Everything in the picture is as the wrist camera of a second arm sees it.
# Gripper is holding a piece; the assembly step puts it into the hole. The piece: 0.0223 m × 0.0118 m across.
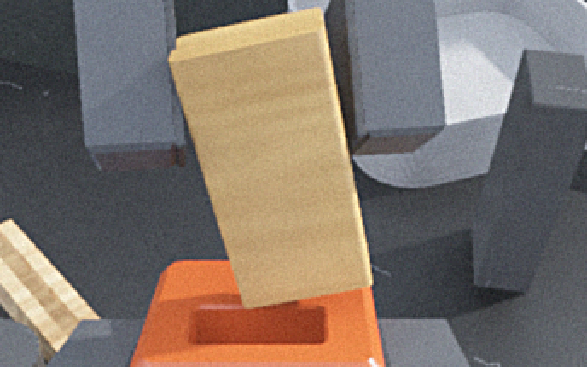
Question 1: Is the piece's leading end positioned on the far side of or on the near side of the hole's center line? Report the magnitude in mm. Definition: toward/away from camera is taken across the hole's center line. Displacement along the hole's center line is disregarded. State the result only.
6.7 mm to the far side
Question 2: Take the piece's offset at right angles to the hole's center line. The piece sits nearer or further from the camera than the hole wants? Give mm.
Further, 6.7 mm.
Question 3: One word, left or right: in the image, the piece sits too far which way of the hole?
right
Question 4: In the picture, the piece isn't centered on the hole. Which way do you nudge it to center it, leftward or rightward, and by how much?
Leftward, 8.5 mm
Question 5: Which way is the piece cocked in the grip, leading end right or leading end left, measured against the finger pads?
Right
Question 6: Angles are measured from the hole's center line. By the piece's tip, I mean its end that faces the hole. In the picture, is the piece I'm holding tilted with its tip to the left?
No
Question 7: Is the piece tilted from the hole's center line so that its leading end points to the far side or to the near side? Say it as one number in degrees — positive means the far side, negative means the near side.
+6
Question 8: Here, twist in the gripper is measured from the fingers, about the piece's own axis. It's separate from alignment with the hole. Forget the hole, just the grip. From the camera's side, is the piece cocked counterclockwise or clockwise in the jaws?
clockwise
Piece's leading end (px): (306, 278)
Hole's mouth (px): (257, 323)
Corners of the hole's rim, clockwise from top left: (195, 306), (323, 306), (325, 343), (186, 343)
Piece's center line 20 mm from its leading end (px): (281, 177)
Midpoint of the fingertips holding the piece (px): (266, 152)
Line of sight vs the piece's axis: 57 deg
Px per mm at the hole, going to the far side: 3.0
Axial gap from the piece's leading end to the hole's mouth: 5.1 mm
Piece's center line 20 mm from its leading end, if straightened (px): (307, 169)
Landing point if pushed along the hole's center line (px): (306, 304)
